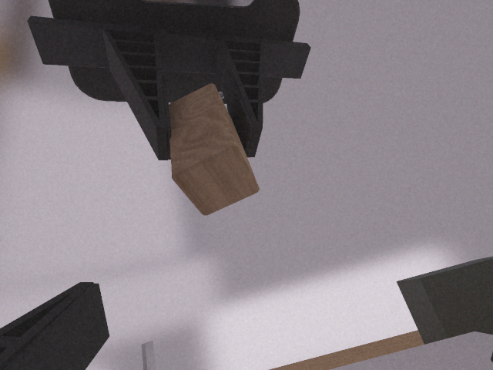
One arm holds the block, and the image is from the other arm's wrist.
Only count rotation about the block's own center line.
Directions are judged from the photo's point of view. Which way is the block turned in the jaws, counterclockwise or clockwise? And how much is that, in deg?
counterclockwise, 30°
